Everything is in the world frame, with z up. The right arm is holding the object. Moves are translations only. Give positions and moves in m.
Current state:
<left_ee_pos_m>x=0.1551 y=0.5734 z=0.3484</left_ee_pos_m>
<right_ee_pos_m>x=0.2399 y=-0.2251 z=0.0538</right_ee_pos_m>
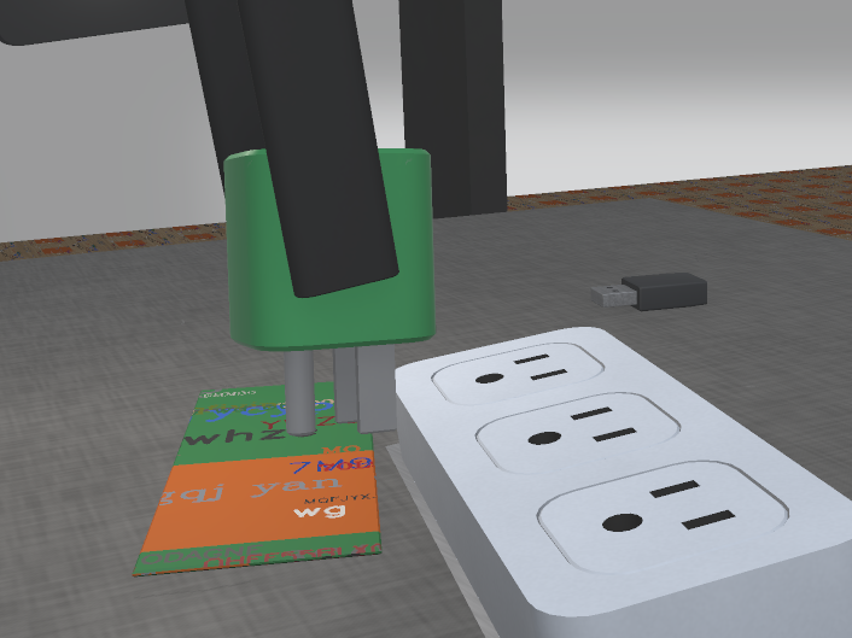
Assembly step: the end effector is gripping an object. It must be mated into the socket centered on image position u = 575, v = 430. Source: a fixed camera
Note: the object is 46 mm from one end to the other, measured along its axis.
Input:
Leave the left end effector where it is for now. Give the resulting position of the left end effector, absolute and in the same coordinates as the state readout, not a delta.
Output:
x=0.1551 y=0.5734 z=0.3484
